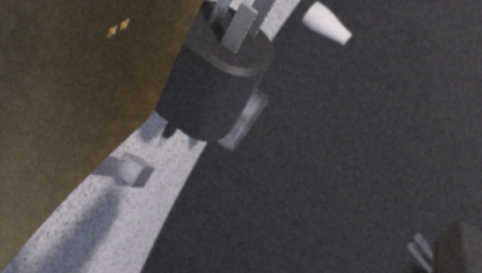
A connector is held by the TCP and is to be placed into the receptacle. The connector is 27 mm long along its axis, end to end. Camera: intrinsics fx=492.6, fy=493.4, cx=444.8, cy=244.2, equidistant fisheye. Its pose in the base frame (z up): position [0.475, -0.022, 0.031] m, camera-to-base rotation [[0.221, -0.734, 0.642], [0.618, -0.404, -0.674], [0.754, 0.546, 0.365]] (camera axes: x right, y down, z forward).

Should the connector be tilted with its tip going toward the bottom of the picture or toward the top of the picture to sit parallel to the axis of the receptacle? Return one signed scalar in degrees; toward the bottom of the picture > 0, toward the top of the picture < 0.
+14
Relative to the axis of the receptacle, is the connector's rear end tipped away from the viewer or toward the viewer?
Toward
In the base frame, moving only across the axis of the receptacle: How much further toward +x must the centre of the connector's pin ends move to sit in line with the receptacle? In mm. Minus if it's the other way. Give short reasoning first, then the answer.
Move toward the bottom of the picture ≈ 0.1 mm, along [-0.75, -0.67, 0.00]
Move away from the viewer ≈ -0.1 mm, along [0.67, -0.75, 0.00]
x: 0.1 × -0.75 + -0.1 × 0.67 = -0.1 mm
Answer: -0.1
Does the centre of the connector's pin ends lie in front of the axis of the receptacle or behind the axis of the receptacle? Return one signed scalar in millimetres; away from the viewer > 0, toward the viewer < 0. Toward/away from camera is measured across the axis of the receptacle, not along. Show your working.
Tip at (413, 240), receptacle at (118, 28)
Gap along the axis ≈ 68.9 mm
Pushed straight in, it lands at (118, 27)
Its miss has a component of 0.2 px away from the viewer
Scale that way ≈ 2.07 px/mm
Offset = 0.2 / 2.07 = 0.1 mm
Answer: +0.1
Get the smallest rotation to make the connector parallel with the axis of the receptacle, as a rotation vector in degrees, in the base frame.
[-4, 15, 0]
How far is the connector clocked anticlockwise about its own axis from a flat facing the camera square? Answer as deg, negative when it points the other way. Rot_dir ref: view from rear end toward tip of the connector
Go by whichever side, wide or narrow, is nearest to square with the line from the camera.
+35
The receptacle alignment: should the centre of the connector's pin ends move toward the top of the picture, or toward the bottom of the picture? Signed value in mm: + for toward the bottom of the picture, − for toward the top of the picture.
+0.1
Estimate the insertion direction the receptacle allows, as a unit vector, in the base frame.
[0.00, 0.00, -1.00]
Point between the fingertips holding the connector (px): (458, 271)
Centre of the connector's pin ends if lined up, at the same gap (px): (413, 240)
